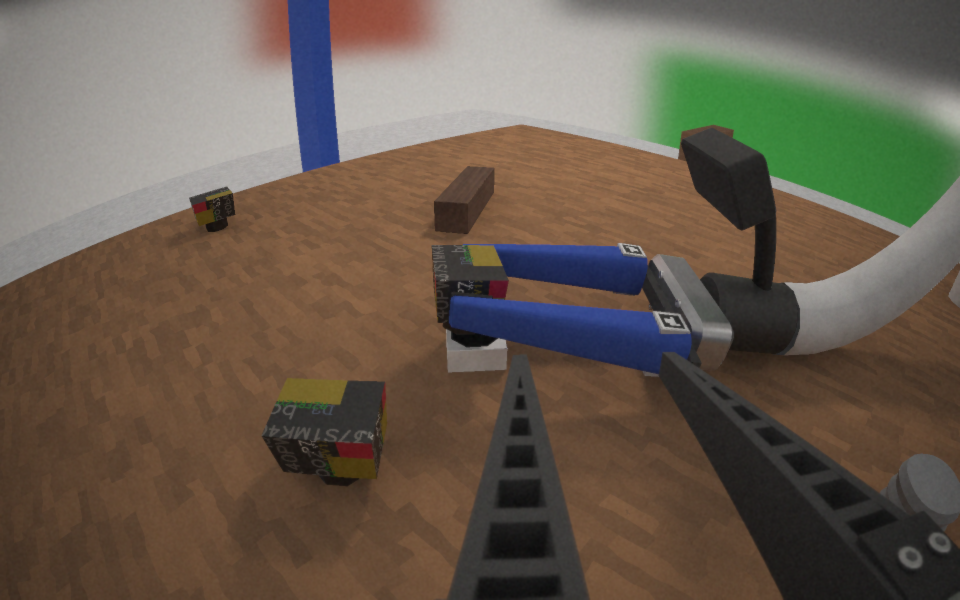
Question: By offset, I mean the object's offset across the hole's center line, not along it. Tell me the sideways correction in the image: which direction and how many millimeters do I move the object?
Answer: Right, 6.7 mm

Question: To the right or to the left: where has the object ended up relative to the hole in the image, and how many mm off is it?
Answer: To the left, 6.7 mm

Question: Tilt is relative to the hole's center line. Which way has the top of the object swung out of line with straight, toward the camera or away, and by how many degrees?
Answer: Away from the camera, 3°

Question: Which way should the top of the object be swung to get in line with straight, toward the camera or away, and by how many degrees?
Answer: Toward the camera, 3°

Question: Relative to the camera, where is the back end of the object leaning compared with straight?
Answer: Away from the camera

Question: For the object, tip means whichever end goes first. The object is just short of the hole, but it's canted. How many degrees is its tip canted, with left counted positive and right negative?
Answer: +4°

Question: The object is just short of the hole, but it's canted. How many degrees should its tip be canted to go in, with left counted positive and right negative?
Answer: -4°
